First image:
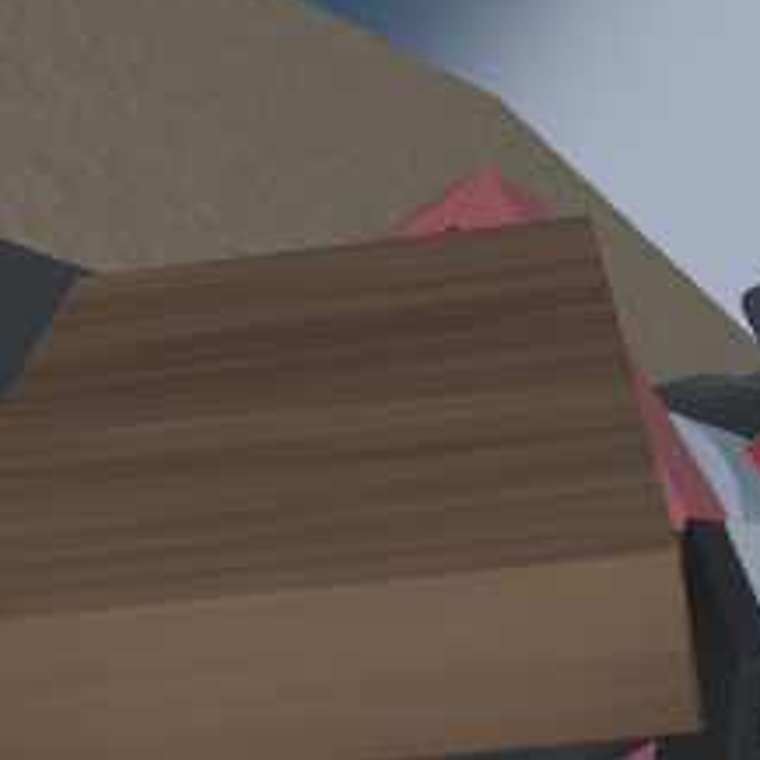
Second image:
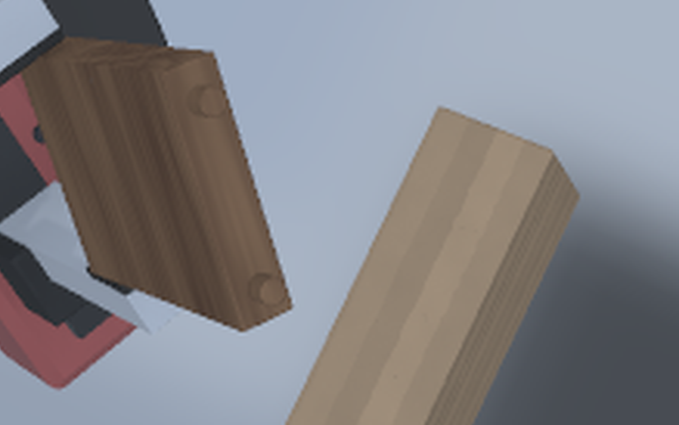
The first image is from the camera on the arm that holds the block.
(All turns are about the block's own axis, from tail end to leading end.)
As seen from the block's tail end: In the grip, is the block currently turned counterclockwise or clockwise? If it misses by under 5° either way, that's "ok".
Counterclockwise
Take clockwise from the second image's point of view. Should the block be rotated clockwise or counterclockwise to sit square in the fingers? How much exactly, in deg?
Counterclockwise, 15°
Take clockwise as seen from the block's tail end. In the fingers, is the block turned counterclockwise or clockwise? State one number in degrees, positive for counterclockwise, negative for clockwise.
15
